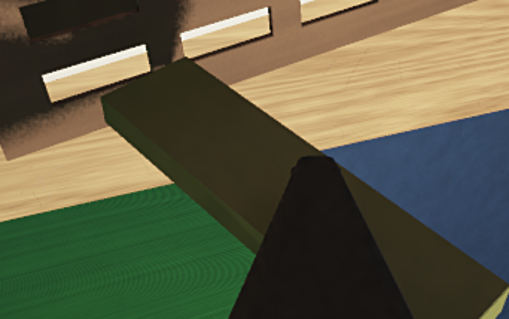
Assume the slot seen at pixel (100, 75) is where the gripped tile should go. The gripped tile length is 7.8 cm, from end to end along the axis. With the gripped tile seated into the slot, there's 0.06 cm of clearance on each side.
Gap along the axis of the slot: 9 mm
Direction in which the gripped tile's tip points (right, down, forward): [-0.71, -0.47, 0.53]

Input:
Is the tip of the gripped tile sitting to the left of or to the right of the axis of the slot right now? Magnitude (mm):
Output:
Right, 7 mm
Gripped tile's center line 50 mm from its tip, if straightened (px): [250, 255]

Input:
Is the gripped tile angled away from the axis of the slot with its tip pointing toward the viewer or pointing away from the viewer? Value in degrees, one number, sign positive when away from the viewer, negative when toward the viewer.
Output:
-8.4

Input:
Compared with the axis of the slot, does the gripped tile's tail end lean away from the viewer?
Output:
Yes

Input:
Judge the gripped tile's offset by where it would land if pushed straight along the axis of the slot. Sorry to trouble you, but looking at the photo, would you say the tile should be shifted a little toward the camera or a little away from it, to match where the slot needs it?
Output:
toward
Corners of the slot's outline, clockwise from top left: [42, 76], [146, 44], [153, 74], [53, 106]
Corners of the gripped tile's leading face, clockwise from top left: [99, 96], [185, 55], [187, 80], [104, 121]
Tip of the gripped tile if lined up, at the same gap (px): [111, 96]

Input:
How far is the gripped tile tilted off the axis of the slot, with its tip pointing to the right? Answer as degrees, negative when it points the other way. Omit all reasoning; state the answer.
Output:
-14.7

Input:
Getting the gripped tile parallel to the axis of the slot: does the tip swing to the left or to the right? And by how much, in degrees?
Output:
Right, 14.7°
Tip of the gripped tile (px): [146, 87]

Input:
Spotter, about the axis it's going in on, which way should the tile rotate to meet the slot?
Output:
Counterclockwise

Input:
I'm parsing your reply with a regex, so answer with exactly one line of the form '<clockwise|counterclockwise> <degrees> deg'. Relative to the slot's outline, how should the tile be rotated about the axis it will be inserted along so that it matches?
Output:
counterclockwise 2.9 deg
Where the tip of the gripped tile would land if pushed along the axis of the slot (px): [133, 67]
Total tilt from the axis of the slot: 16.9°
